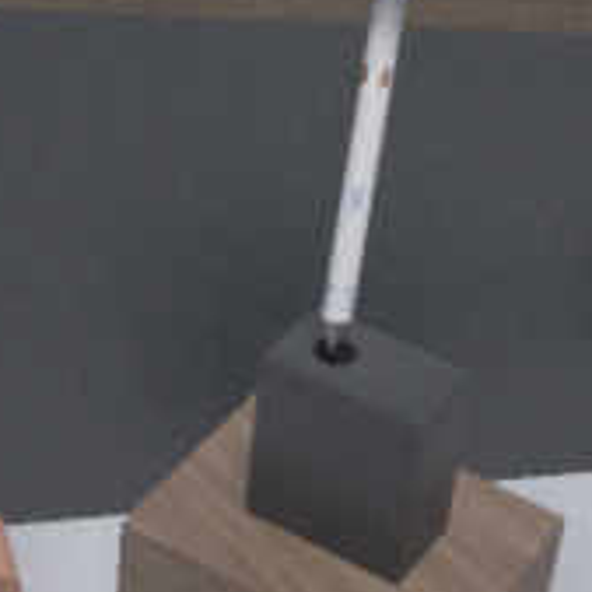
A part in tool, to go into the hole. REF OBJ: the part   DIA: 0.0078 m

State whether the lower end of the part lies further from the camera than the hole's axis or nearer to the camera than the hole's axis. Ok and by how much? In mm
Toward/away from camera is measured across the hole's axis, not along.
nearer, 5.6 mm
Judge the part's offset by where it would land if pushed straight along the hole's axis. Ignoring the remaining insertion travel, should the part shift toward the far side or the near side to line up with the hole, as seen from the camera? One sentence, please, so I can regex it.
It should shift toward the far side.
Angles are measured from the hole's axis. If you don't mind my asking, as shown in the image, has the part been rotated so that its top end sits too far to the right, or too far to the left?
Its top end sits 2° too far to the right.
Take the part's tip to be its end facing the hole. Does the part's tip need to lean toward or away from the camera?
It needs to lean away from the camera.
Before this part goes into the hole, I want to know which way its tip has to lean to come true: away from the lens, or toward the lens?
Away from the lens
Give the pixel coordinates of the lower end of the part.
x=330, y=351
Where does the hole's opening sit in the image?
x=335, y=350
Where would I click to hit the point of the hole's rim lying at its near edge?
x=334, y=363
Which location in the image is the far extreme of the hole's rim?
x=337, y=337
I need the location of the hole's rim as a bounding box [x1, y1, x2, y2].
[314, 336, 357, 364]
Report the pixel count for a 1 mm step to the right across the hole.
3.7
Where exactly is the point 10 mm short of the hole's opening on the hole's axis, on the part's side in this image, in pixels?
x=339, y=321
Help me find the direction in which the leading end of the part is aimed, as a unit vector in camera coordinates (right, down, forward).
[-0.14, 0.96, 0.25]
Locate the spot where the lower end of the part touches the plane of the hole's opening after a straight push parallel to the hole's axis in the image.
x=329, y=362
